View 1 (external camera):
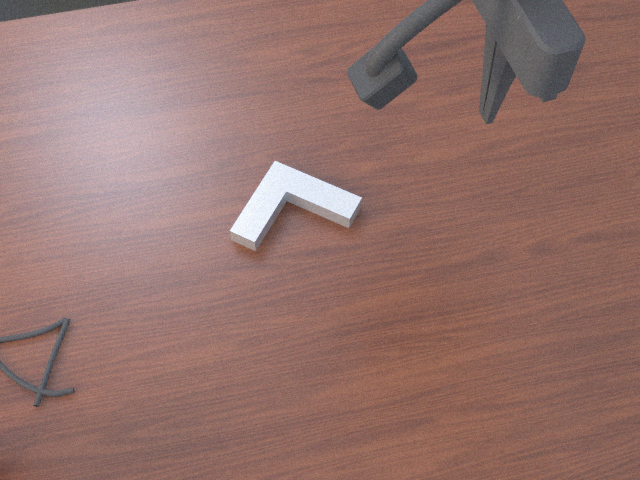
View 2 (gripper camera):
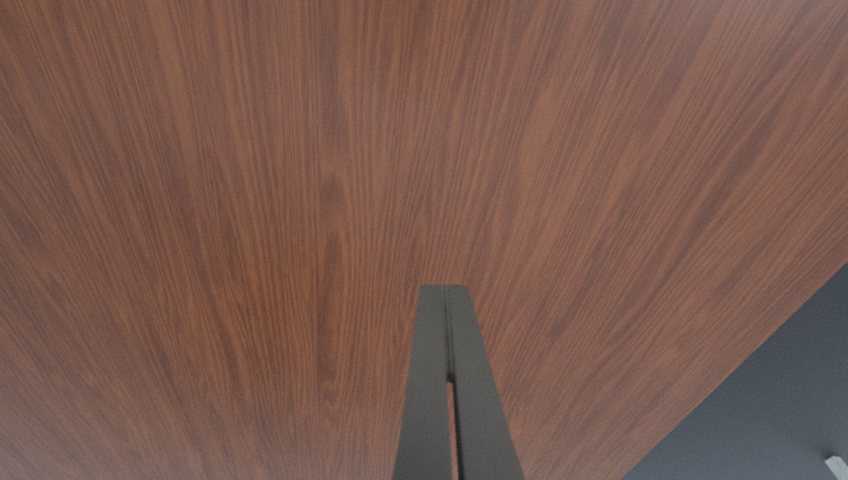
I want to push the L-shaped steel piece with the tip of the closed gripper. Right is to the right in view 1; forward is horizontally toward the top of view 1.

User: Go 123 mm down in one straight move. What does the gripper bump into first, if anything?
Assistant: Nothing
